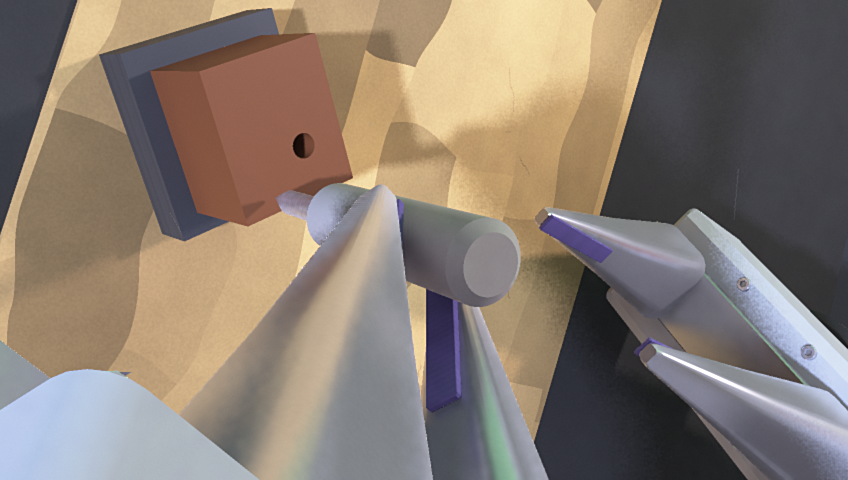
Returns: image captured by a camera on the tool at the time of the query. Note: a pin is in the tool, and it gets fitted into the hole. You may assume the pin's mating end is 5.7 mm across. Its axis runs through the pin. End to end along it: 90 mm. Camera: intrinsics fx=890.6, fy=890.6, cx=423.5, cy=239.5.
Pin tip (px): x=277, y=198
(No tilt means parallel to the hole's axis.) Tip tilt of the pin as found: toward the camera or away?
As found, the tip is tilted 10° away from the camera.
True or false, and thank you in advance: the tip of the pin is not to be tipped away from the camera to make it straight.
True
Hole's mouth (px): x=303, y=145
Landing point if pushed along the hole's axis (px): x=271, y=197
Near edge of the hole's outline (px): x=292, y=143
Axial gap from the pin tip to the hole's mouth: 2 mm
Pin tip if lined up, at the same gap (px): x=309, y=146
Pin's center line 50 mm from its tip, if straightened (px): x=409, y=226
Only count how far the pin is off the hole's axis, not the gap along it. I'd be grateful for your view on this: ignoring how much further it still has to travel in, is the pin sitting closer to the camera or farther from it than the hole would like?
closer
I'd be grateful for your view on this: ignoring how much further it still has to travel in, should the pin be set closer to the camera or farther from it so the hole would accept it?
farther
